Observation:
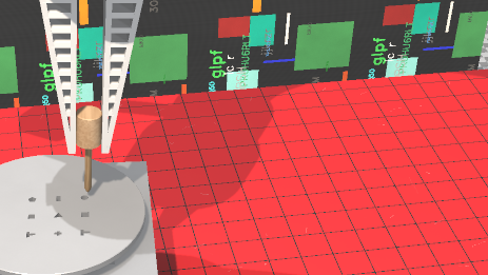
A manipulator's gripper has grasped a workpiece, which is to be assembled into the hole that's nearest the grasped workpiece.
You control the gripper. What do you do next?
Swing the workpiece's rear end 3° left, pivoting on its lower end. Shift the workpiece 2.1 mm left. Then guide it straight in.
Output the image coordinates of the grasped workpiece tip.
(87,191)
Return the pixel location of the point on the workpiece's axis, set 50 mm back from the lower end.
(88,121)
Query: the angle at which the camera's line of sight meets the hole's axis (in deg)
52°
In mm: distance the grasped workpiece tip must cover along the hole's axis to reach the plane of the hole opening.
5.0 mm
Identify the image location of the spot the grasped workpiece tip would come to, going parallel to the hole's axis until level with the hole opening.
(88,197)
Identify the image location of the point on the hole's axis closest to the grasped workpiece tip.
(84,190)
